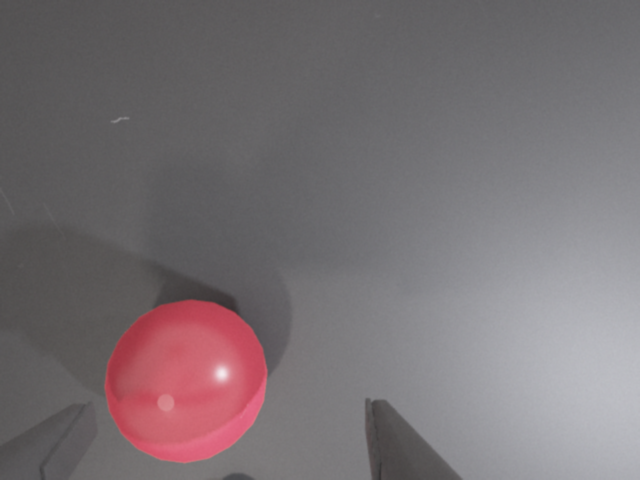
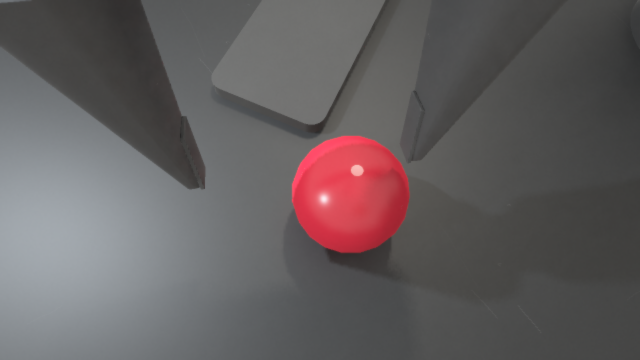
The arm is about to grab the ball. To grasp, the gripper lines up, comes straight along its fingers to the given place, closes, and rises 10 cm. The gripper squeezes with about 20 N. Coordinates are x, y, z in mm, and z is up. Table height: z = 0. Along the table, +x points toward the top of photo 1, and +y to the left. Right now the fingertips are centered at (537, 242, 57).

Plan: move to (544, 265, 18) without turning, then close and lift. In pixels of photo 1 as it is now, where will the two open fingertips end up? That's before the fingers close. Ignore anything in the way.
(77, 356) and (287, 353)

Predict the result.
It's held firmly, and lifts cleanly.

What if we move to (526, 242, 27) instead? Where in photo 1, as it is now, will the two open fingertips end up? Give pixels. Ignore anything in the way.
(136, 417) and (357, 414)
